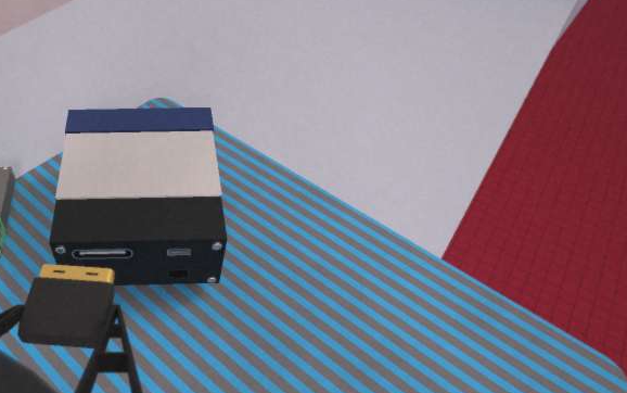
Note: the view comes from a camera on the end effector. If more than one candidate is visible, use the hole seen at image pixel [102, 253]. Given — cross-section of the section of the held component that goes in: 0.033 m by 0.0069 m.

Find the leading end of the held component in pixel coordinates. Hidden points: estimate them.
[78, 270]
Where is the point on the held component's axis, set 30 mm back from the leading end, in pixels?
[63, 330]
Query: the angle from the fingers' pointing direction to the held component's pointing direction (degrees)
43 degrees
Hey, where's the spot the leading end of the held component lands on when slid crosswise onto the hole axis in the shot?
[97, 315]
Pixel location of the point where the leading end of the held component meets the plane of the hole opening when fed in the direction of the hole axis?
[85, 204]
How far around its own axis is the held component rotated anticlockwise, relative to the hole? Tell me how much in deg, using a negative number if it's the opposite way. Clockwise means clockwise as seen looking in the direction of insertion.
0
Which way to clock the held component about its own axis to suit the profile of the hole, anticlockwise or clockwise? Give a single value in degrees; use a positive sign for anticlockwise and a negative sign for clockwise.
0
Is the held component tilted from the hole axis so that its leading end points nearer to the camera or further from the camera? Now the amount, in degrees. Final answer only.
further, 1 degree
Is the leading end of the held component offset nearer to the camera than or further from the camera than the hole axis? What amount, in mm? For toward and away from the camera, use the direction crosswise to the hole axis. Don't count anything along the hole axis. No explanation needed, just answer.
nearer, 41.0 mm
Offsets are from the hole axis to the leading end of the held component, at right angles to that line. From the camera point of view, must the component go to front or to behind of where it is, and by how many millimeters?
To behind, 41.0 mm
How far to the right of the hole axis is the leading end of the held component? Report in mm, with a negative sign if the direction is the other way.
-11.1
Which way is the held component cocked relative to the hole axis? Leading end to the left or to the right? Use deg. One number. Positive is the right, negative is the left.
7
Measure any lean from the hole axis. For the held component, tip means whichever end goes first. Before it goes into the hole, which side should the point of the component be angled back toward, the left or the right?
It should be angled back toward the left.
